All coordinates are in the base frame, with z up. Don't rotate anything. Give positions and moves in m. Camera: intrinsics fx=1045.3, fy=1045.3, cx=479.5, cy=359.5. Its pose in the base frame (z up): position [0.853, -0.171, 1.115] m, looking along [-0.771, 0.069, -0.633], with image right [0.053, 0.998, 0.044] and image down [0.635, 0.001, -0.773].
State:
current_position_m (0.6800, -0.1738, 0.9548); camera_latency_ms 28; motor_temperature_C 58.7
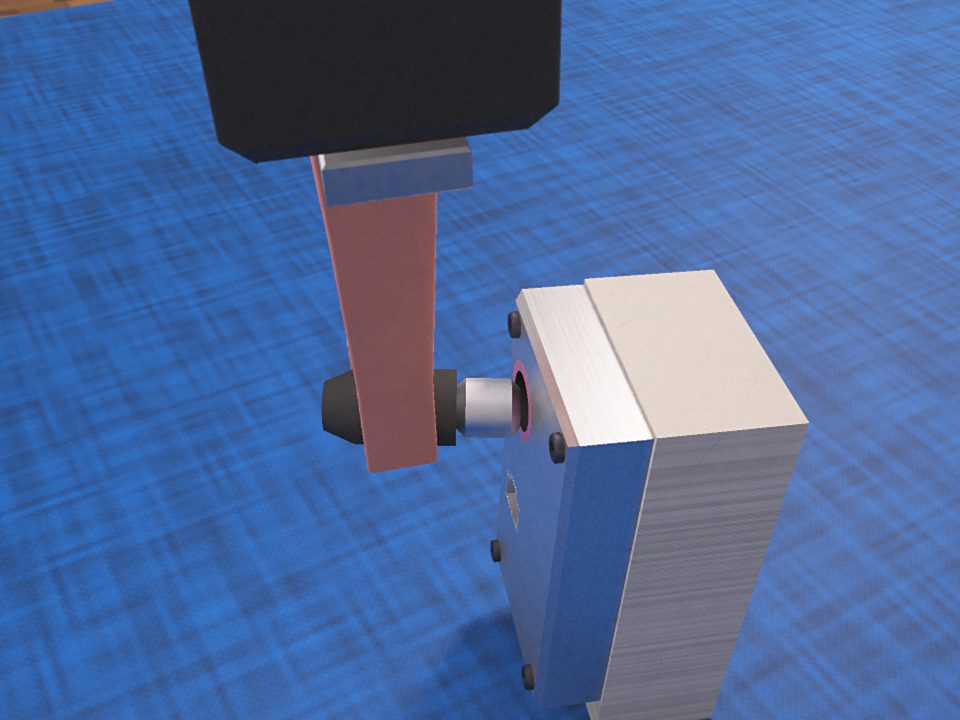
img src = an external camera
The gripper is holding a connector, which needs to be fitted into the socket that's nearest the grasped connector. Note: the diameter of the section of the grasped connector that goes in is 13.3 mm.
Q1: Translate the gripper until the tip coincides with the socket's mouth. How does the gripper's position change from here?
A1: (-0.0018, 0.0007, 0.0005)
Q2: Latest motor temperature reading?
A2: 58.7 C
